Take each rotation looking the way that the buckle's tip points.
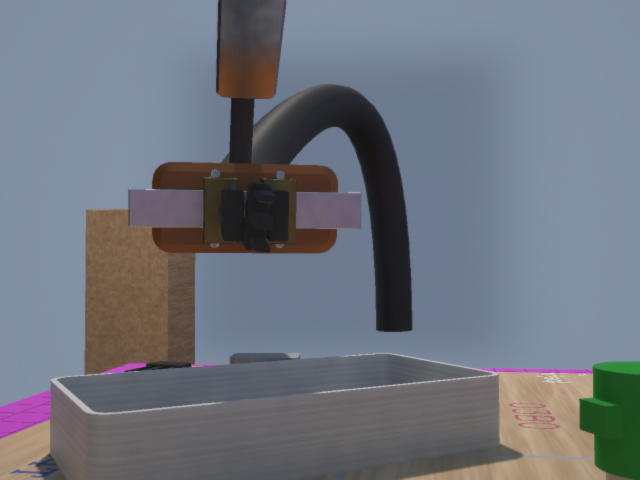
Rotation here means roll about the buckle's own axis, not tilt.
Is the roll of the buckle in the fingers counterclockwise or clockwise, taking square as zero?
counterclockwise
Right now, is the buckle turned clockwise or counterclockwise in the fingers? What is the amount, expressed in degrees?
counterclockwise, 6 degrees
